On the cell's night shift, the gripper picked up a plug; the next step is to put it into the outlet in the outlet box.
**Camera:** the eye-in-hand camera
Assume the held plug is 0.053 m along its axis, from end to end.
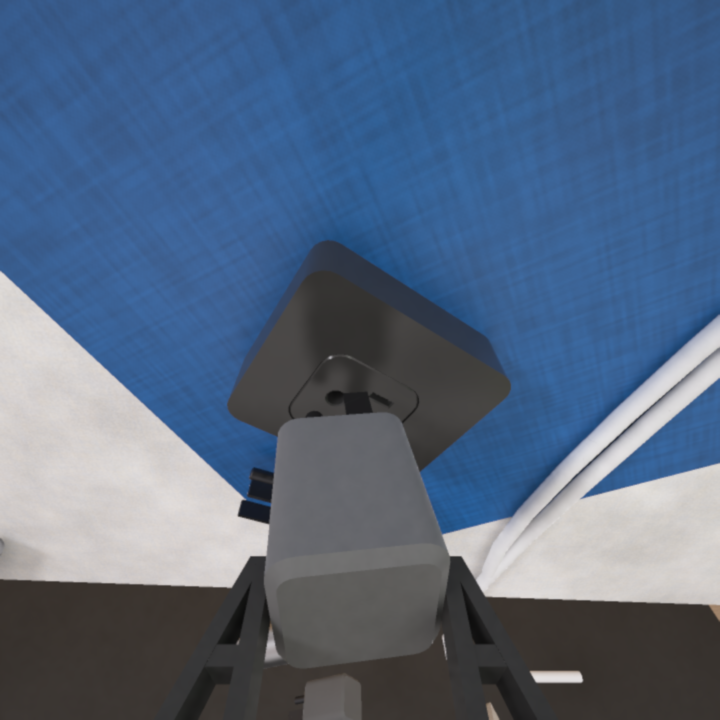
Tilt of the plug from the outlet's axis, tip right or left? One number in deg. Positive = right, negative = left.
-6
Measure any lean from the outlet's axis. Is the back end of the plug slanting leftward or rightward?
It slants rightward.
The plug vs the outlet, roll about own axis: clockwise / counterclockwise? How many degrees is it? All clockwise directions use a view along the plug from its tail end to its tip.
Counterclockwise, 33°
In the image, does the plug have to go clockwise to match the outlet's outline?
Yes.
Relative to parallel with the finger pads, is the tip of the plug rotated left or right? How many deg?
Left, 6°
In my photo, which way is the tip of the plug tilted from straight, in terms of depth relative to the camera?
Away from the camera
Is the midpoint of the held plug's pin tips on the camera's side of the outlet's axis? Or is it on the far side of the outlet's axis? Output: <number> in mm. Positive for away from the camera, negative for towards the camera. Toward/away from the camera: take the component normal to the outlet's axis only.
-3.3
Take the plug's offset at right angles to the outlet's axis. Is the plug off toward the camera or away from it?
toward
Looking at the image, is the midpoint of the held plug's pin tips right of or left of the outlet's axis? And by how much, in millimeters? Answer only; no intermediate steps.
Left, 4.6 mm
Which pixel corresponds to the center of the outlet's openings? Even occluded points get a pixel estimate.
(353, 407)
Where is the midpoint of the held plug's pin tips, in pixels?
(336, 415)
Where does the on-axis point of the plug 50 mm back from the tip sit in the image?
(358, 598)
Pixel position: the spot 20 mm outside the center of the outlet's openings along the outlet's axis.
(352, 462)
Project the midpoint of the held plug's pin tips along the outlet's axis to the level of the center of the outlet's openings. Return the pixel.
(337, 397)
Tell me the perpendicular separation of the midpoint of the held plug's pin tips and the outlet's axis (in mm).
5.7 mm
